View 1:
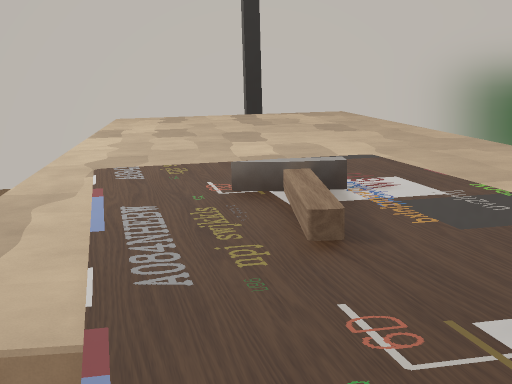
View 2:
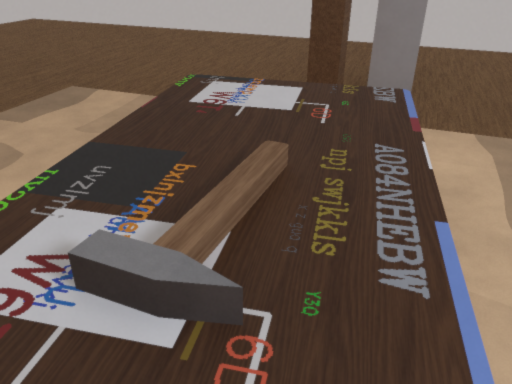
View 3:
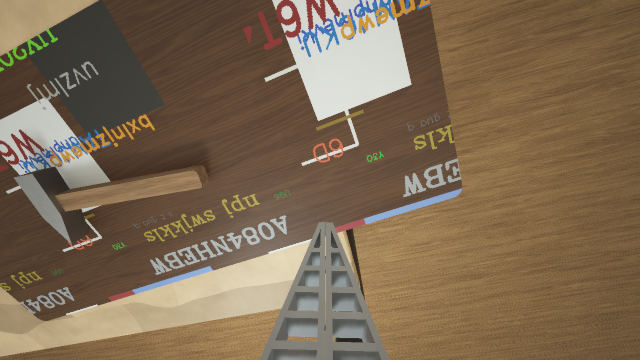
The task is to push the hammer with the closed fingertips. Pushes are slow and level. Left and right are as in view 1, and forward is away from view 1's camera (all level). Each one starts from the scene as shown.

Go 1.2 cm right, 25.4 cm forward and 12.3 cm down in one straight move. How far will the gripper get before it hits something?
About 26.3 cm

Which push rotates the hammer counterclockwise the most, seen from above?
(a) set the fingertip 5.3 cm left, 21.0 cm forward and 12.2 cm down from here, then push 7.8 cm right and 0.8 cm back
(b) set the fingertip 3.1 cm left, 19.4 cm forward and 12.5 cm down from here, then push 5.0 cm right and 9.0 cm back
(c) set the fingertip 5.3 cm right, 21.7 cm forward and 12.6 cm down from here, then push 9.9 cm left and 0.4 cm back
(a)

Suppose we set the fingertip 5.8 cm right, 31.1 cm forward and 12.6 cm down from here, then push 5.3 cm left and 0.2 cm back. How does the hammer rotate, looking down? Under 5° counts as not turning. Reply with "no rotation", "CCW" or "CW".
no rotation

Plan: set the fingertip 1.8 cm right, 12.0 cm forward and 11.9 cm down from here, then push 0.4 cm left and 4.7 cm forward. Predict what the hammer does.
It slides along with almost no turn.

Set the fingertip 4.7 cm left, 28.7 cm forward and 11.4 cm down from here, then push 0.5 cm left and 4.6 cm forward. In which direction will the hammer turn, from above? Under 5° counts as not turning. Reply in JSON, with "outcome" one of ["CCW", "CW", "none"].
{"outcome": "CW"}

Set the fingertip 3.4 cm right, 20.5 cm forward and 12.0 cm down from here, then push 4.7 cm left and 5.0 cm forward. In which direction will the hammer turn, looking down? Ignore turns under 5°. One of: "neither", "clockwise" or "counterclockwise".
clockwise

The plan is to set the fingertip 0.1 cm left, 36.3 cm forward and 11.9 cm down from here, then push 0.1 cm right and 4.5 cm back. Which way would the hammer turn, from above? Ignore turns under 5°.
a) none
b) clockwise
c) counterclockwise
a
